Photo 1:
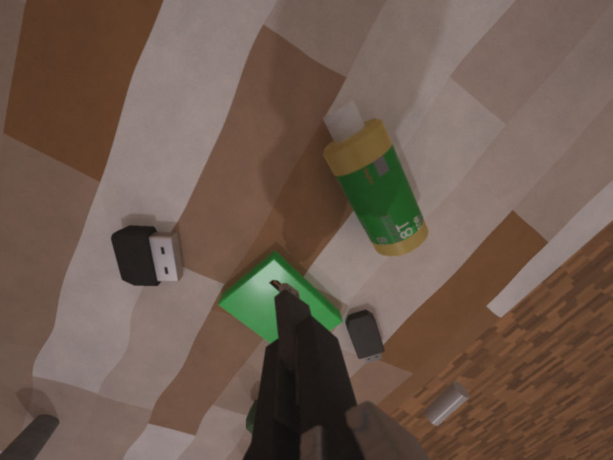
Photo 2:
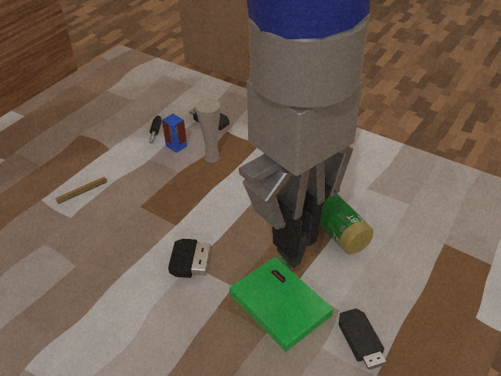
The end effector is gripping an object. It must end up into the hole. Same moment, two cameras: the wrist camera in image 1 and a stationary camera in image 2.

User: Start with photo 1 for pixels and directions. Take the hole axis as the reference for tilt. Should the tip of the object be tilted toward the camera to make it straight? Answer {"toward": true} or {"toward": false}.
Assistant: {"toward": false}
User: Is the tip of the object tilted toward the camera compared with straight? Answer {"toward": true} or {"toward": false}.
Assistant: {"toward": true}
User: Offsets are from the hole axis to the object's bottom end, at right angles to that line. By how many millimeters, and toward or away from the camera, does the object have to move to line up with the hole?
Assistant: 6.2 mm away from the camera.
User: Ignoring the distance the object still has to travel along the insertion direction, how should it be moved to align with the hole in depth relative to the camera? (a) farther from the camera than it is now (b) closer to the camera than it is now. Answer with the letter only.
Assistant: a
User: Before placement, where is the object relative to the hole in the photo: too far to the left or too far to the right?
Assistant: It's too far to the right.
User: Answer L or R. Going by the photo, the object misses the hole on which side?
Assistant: R
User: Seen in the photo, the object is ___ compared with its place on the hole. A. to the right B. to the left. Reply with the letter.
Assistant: A
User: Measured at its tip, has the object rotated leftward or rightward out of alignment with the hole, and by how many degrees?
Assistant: Leftward, 8°
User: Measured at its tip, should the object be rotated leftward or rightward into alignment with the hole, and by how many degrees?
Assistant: Rightward, 8°
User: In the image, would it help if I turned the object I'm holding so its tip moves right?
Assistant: Yes
